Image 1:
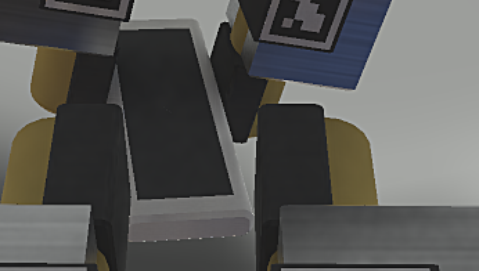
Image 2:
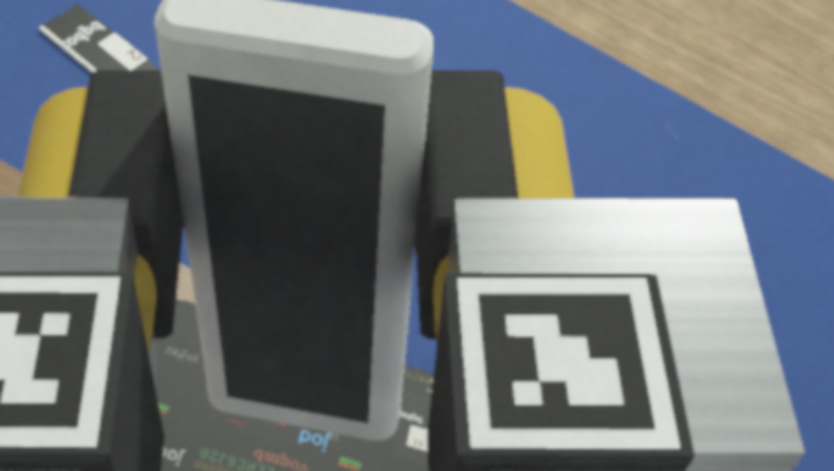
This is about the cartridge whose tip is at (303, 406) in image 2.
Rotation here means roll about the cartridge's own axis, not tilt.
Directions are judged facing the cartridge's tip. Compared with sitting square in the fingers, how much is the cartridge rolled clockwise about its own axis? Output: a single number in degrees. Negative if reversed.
-12
